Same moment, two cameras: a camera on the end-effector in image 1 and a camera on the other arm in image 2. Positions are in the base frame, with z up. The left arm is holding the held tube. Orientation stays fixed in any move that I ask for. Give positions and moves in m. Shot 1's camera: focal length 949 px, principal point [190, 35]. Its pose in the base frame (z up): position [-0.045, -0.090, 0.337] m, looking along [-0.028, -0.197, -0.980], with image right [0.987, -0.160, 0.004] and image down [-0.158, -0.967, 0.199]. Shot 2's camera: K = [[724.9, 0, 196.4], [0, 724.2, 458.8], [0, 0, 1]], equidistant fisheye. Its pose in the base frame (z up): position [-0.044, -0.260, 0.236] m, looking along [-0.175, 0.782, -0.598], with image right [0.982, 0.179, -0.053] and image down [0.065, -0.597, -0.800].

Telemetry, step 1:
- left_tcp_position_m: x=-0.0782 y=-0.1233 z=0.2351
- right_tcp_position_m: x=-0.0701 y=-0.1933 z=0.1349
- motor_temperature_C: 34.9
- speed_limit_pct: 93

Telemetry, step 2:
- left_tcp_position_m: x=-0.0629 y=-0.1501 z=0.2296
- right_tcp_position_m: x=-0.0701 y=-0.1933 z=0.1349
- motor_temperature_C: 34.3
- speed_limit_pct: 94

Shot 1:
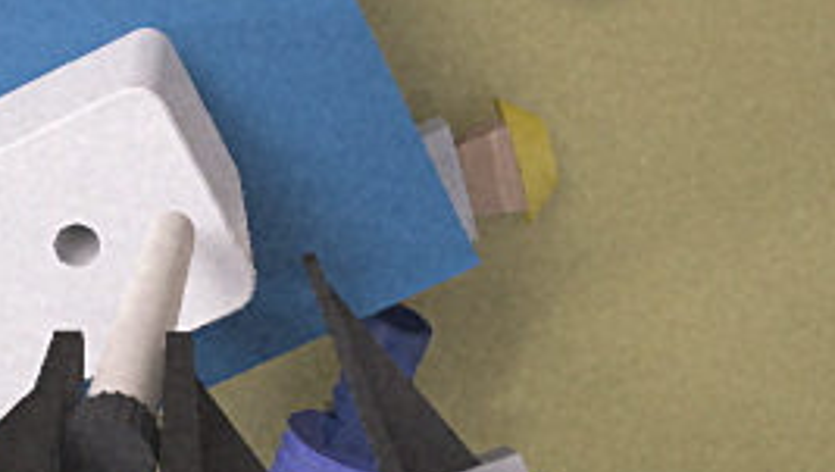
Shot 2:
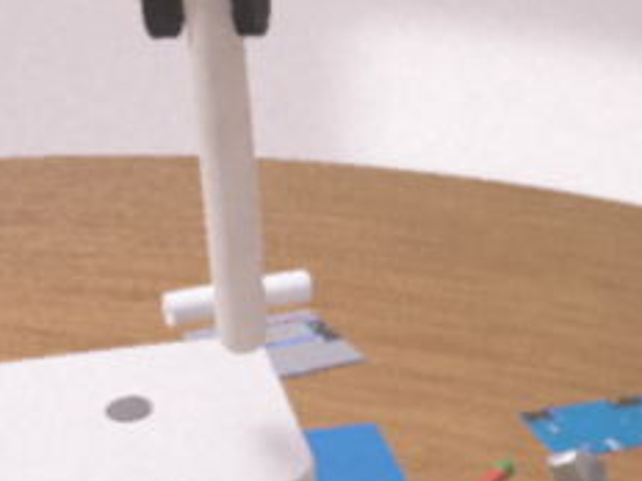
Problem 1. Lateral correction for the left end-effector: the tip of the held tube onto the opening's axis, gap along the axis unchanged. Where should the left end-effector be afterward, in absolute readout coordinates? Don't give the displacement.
x=-0.0823 y=-0.1546 z=0.2296
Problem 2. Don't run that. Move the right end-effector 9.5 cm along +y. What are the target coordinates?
x=-0.0701 y=-0.0983 z=0.1349
